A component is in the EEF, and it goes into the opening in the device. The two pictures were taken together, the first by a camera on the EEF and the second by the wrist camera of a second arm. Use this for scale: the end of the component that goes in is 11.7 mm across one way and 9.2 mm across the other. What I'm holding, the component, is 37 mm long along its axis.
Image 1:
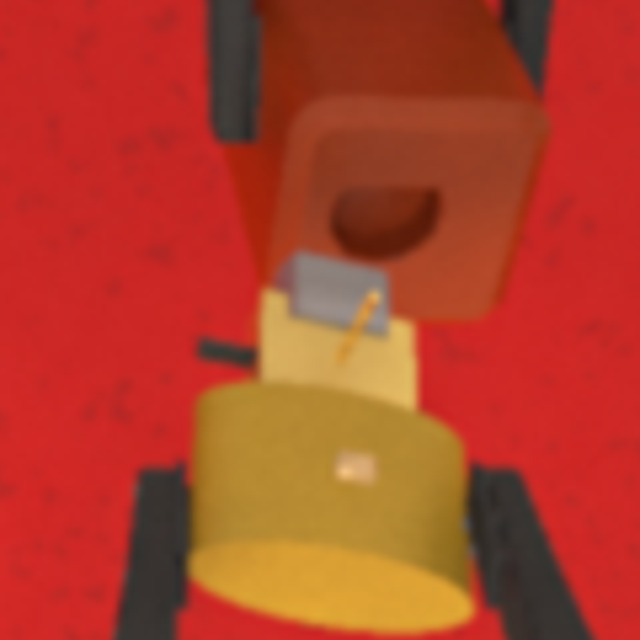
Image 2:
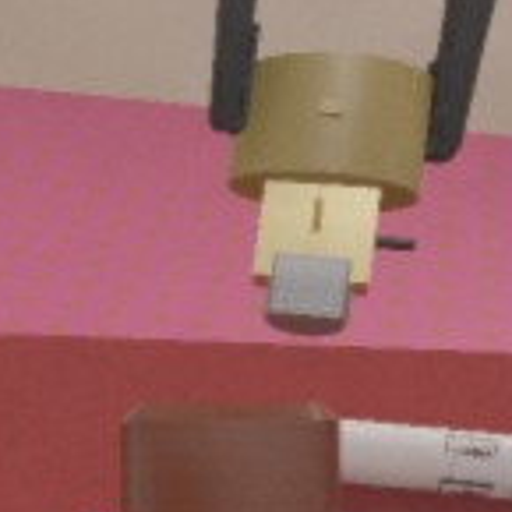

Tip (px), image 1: (330, 281)
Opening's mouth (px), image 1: (386, 217)
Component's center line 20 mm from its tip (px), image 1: (330, 434)
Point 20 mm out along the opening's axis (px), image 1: (429, 332)
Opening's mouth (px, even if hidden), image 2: (242, 408)
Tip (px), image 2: (304, 322)
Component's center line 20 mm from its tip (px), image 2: (322, 189)
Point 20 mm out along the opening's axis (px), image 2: (242, 264)
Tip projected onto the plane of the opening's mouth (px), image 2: (304, 408)
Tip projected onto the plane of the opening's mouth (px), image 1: (310, 215)

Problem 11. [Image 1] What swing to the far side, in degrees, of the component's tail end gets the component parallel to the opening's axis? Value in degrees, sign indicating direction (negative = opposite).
-6

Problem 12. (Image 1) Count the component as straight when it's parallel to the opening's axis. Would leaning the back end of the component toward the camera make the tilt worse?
No

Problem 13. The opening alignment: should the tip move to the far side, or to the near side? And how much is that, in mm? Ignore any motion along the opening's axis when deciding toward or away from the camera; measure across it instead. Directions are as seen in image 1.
4 mm to the far side

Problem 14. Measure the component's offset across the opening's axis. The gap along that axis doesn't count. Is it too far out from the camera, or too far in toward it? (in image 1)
Too far in toward the camera, 4 mm.

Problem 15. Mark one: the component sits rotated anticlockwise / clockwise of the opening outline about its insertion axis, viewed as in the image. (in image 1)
clockwise

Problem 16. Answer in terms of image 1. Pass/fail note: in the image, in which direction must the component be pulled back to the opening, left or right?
Right

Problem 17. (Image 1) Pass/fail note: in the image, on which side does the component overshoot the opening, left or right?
Left

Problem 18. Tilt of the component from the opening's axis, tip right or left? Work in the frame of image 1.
Right

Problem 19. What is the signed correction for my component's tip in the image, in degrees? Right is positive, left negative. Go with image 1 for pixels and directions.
-13°
